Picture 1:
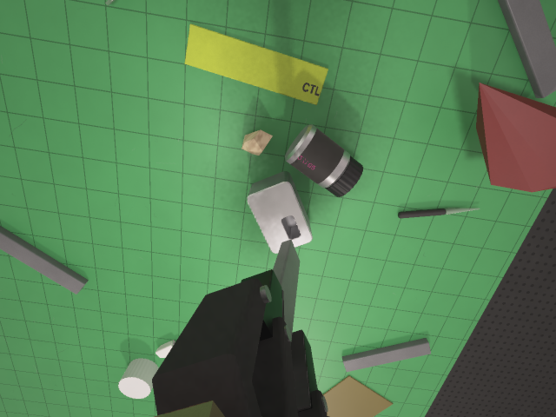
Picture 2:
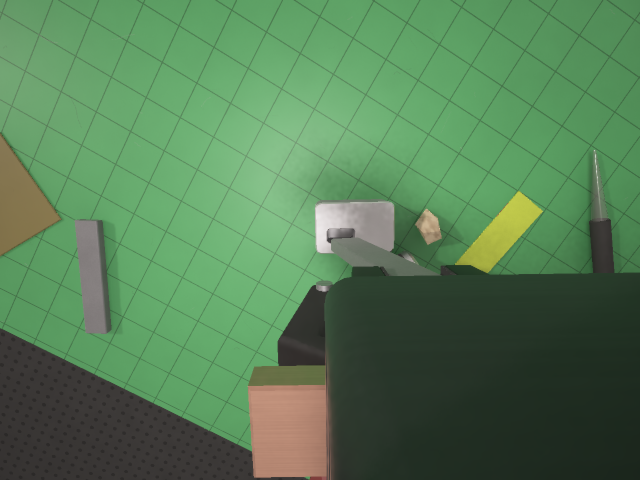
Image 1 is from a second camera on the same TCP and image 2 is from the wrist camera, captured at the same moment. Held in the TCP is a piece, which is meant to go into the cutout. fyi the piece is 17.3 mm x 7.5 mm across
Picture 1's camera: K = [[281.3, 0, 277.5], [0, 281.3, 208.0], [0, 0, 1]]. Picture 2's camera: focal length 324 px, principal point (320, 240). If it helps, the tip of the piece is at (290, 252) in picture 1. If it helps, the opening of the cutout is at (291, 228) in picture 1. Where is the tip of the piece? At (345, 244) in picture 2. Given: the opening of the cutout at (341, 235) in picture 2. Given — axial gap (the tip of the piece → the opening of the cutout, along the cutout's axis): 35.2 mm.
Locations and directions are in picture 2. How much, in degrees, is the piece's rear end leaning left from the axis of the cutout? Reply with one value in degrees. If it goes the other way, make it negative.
-12
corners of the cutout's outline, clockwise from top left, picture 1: (280, 219), (292, 215), (301, 236), (289, 240)
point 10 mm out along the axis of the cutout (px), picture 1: (291, 234)
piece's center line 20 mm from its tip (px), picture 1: (288, 264)
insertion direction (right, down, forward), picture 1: [0.02, -0.38, 0.92]
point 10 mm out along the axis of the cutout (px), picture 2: (342, 238)
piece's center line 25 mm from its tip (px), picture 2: (359, 252)
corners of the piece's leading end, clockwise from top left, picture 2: (331, 239), (358, 238), (358, 248), (331, 250)
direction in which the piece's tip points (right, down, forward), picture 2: [-0.22, -0.16, 0.96]
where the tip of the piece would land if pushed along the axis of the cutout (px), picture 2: (341, 234)
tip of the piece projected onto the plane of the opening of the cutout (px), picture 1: (289, 228)
